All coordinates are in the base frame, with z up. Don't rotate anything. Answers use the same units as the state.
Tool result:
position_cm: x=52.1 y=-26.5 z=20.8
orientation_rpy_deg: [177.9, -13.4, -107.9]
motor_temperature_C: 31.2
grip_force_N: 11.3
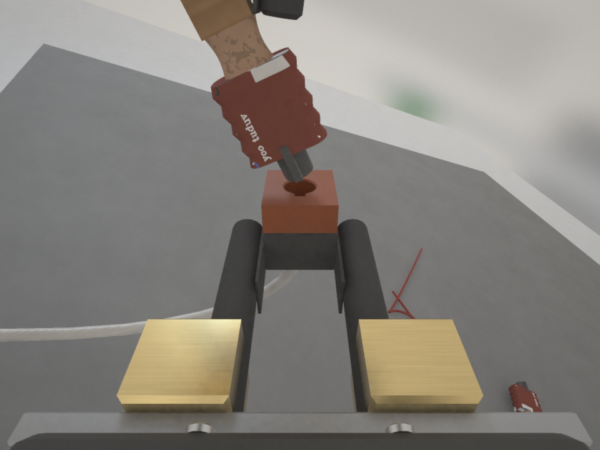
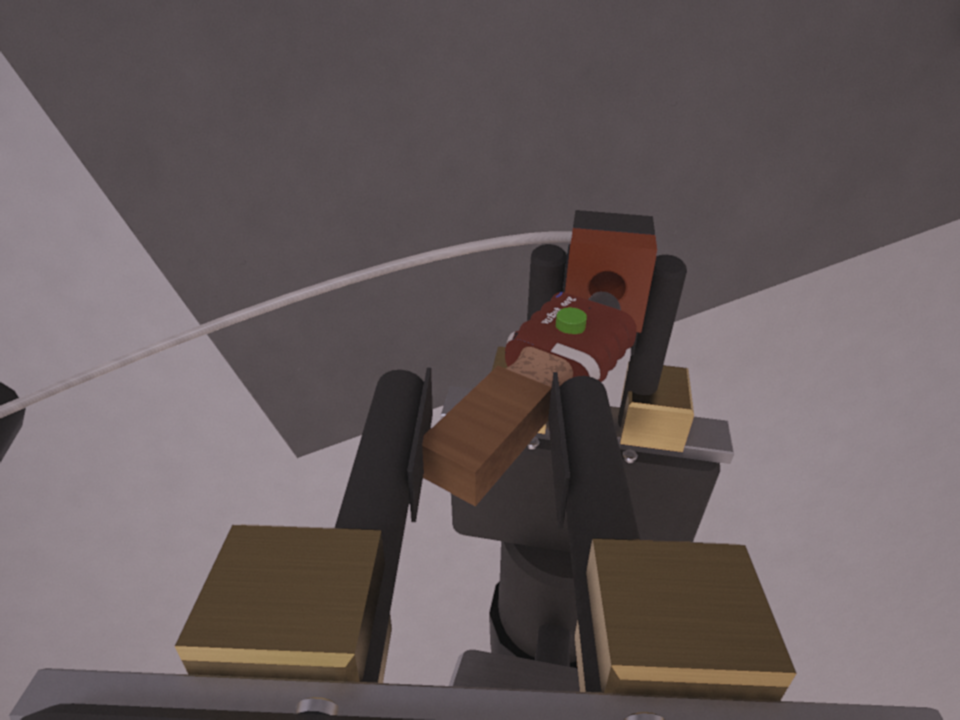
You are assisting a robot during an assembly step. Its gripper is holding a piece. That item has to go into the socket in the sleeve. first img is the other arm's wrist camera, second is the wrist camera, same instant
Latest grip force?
11.3 N
